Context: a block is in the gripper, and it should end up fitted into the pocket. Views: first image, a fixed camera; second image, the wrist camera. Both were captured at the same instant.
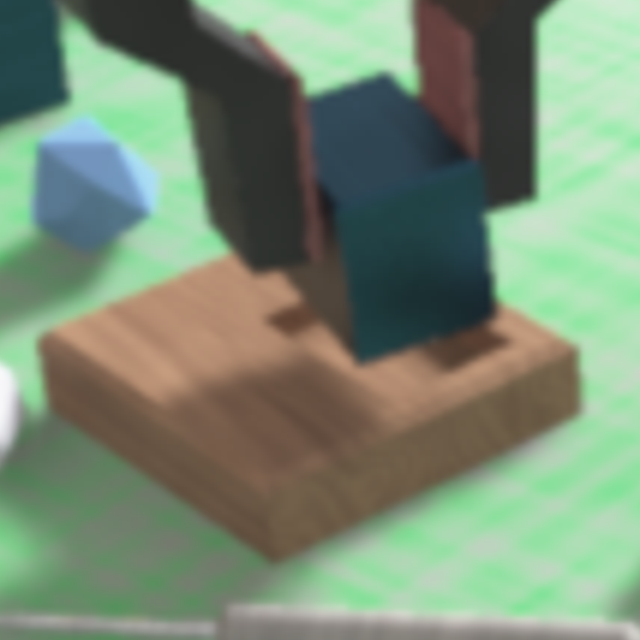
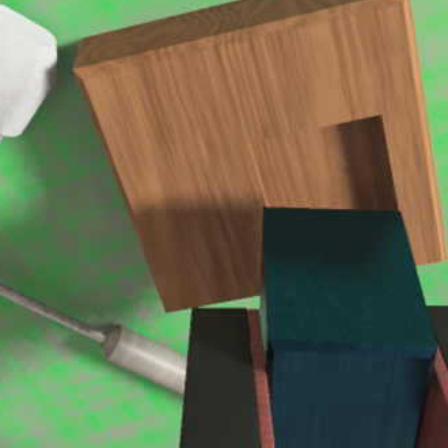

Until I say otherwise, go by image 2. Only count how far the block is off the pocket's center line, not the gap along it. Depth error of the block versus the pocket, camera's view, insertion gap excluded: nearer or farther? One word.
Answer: farther
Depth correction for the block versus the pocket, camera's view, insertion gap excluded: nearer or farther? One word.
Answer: nearer
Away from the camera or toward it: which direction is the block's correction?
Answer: Toward the camera.
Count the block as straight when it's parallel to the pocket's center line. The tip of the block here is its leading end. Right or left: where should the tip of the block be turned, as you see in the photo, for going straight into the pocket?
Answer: left
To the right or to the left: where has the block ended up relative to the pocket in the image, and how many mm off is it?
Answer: To the left, 4.0 mm
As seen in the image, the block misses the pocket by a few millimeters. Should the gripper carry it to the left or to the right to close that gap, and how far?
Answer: To the right, 4.0 mm
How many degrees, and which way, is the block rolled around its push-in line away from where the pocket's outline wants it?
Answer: 14° clockwise.
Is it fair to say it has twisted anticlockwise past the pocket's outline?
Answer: No
